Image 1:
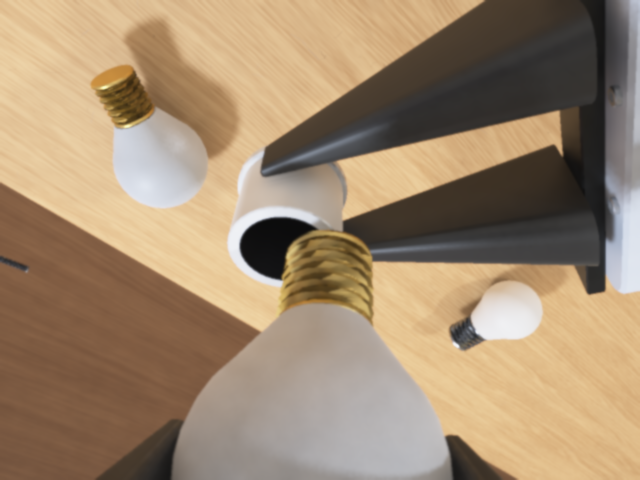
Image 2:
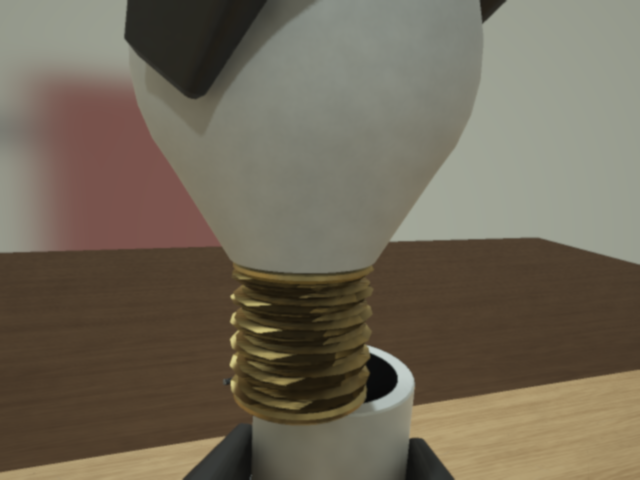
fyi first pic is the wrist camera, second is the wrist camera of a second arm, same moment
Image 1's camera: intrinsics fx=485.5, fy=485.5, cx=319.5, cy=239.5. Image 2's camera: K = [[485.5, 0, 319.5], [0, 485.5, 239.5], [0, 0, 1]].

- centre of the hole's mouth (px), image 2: [334, 371]
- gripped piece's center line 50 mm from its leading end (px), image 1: [315, 425]
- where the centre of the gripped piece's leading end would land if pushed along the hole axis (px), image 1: [329, 255]
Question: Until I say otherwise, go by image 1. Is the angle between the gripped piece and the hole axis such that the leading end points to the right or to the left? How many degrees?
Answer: right, 2 degrees
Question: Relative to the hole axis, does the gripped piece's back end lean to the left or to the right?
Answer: left
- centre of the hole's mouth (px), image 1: [284, 250]
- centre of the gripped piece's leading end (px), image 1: [329, 258]
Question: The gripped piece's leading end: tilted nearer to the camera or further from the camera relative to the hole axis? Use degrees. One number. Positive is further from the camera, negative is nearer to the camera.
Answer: -3
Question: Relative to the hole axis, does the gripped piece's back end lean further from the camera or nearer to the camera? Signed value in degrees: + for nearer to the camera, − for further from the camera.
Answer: -3
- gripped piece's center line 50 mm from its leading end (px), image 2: [306, 120]
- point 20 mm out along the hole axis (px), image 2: [340, 280]
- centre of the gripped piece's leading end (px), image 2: [299, 392]
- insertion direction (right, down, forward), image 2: [-0.05, 0.98, 0.20]
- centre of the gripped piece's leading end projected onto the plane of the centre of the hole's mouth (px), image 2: [299, 397]
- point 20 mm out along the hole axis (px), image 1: [277, 304]
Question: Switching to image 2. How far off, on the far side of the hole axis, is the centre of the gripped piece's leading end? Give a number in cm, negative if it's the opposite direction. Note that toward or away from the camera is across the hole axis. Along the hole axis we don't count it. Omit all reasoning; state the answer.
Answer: -1.2
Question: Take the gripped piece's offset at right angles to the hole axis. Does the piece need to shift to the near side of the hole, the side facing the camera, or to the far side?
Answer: far
